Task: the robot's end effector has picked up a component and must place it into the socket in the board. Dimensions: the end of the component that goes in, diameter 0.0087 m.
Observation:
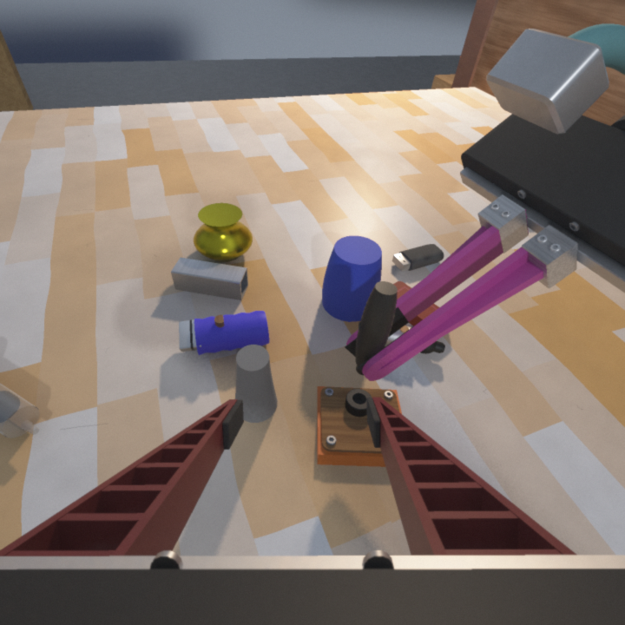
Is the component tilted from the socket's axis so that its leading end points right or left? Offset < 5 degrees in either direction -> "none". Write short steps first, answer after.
Leading end at (362, 369)
50 mm back along its center line: (381, 305)
If it were straight, that would be at (377, 303)
The difference has a component of 4.4 px right
At about 1.97 px/mm, that's 4.4 / 1.97 = 2.2 mm
Its rear end leans asin(2.2 / 50) = 3° that way, so its leading end points left
Answer: none
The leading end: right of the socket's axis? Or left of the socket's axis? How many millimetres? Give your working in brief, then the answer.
Leading end at (362, 369), socket at (359, 398)
Gap along the axis ≈ 25.5 mm
Pushed straight in, it lands at (356, 397)
Its miss has a component of 2.8 px left
Scale that way ≈ 1.59 px/mm
Offset = 2.8 / 1.59 = 1.8 mm
Answer: left, 1.8 mm
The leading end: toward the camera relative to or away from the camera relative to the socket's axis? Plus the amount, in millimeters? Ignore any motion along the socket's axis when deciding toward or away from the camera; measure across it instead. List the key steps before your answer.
Leading end at (362, 369), socket at (359, 398)
Gap along the axis ≈ 25.5 mm
Pushed straight in, it lands at (356, 397)
Its miss has a component of 0.5 px away from the camera
Scale that way ≈ 1.22 px/mm
Offset = 0.5 / 1.22 = 0.4 mm
Answer: away, 0.4 mm
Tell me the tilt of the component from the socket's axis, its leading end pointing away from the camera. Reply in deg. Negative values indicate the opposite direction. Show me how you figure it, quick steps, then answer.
If it were straight, the component would be seen about 44° from end-on
It's seen about 43° from end-on
Its rear end leans 44 - 43 = 1° toward the camera, so its leading end points away from the camera
Answer: 1
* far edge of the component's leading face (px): (363, 365)
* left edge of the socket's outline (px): (352, 396)
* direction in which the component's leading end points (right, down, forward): [-0.10, 0.75, 0.65]
